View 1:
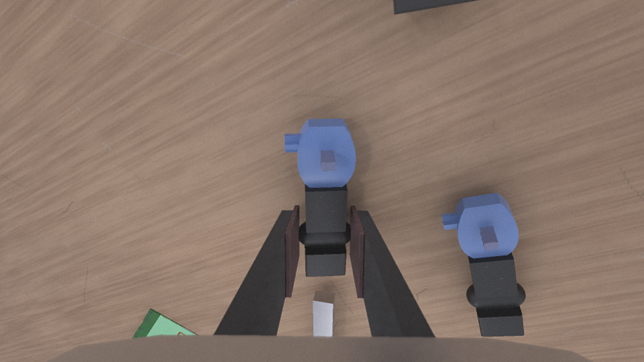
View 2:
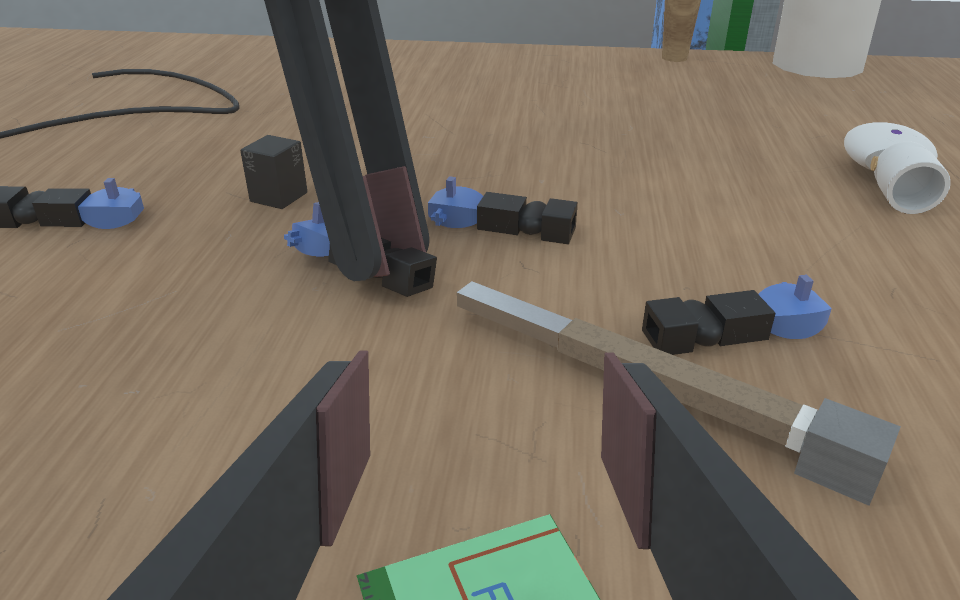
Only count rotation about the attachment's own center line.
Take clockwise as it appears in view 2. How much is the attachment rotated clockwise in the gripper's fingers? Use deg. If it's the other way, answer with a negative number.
3.8

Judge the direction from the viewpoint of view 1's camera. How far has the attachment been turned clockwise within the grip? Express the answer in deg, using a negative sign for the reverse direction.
-3.8

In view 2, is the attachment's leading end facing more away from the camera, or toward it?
toward
